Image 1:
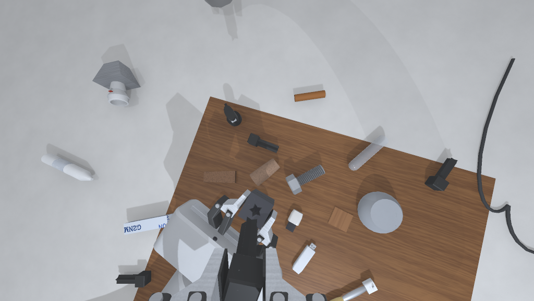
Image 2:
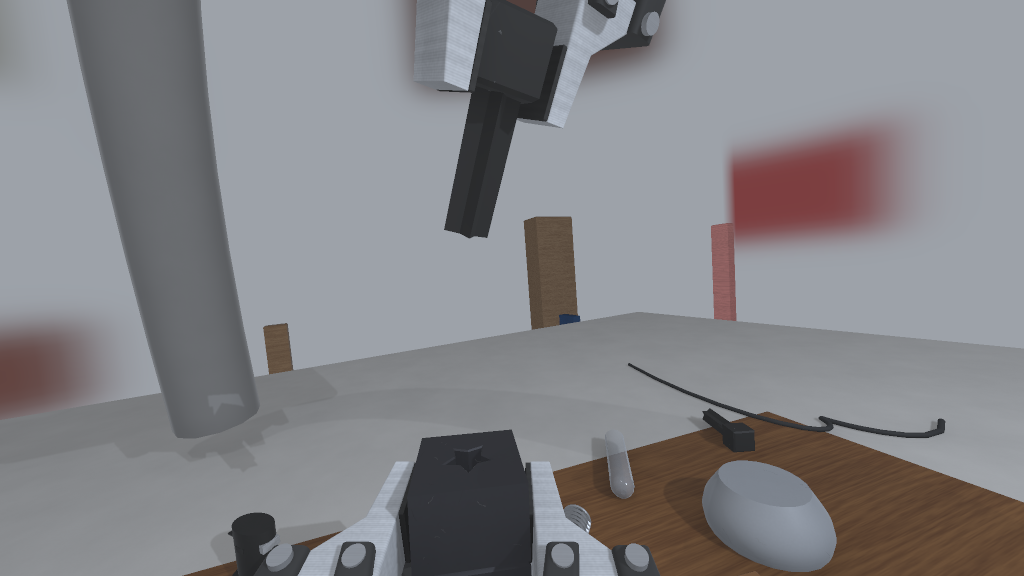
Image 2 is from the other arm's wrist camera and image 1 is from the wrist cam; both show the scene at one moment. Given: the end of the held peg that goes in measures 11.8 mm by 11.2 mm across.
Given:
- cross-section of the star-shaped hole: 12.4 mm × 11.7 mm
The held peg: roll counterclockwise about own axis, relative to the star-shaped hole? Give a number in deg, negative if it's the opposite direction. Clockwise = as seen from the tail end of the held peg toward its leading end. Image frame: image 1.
13

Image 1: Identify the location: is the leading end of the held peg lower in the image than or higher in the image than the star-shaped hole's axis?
higher

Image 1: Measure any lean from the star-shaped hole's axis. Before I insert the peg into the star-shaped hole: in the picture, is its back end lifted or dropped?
Dropped

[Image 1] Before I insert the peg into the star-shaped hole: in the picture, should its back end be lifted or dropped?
Lifted

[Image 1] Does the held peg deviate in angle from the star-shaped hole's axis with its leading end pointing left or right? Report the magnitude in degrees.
3° left

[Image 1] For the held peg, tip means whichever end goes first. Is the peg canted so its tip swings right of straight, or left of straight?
Left

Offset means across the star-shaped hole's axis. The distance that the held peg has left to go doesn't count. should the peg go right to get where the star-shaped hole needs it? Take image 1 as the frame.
no

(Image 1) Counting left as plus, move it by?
3.4 mm
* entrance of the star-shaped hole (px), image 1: (255,210)
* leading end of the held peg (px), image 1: (250,223)
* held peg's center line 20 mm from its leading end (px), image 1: (247,245)
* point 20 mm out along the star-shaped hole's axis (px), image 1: (253,214)
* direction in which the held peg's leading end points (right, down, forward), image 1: [0.00, -0.30, 0.95]
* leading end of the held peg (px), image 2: (464,232)
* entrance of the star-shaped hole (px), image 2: (468,457)
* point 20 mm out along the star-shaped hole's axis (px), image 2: (464,384)
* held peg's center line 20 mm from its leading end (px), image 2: (482,154)
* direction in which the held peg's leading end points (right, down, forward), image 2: [-0.26, 0.90, 0.35]
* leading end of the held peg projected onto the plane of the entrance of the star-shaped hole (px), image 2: (474,449)
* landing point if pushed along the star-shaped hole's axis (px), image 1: (258,208)
